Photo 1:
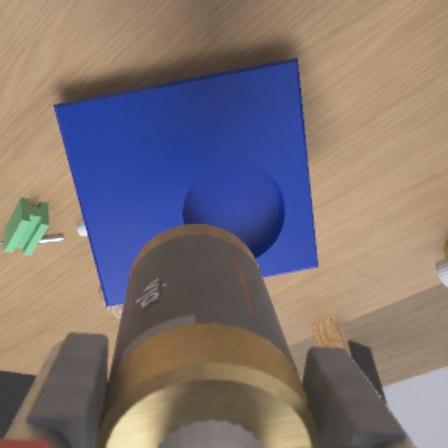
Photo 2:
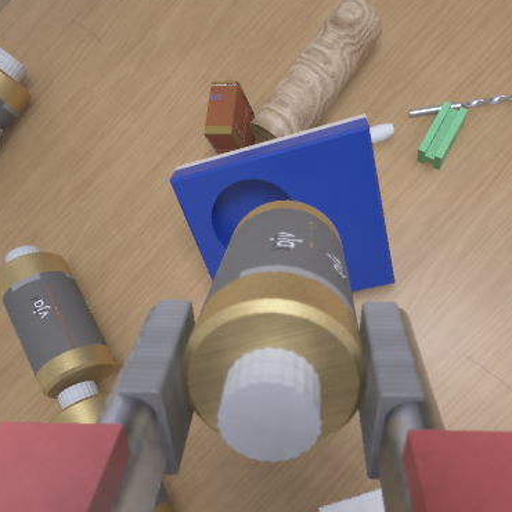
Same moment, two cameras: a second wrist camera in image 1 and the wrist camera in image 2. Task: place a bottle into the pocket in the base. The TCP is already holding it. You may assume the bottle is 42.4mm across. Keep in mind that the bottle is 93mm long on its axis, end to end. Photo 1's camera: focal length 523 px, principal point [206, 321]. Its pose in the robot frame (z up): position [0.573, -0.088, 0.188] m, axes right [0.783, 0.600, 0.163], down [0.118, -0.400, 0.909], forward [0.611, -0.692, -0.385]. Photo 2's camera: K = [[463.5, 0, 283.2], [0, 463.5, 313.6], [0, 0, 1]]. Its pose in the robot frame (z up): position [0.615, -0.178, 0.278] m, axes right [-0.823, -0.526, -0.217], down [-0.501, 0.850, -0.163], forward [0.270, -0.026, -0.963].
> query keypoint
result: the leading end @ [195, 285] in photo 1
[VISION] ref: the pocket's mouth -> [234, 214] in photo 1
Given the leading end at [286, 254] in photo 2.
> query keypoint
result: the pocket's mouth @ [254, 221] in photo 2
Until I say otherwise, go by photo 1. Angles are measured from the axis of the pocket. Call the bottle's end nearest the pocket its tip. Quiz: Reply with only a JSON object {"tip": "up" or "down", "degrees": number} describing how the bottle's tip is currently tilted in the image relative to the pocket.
{"tip": "up", "degrees": 7}
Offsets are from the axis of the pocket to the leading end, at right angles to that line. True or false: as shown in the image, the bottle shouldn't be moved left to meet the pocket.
True
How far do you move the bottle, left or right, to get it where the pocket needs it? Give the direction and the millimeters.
18.8 mm right
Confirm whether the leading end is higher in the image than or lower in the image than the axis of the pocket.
lower
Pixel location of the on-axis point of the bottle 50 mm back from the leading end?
[201, 372]
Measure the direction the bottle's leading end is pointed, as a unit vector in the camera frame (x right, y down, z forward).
[-0.05, -0.47, 0.88]
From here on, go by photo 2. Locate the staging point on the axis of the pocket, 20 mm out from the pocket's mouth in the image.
[251, 239]
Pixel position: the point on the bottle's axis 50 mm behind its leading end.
[279, 319]
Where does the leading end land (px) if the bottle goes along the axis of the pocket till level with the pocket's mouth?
[289, 195]
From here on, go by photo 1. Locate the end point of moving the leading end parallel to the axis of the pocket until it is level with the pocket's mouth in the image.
[190, 242]
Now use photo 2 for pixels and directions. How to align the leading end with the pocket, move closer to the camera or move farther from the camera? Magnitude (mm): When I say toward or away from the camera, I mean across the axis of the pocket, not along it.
farther, 16.3 mm
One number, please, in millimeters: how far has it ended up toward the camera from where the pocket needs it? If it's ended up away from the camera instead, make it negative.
+16.3 mm
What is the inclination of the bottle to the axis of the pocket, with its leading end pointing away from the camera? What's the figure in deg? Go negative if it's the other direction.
6
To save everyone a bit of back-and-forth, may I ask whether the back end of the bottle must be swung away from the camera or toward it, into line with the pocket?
Away
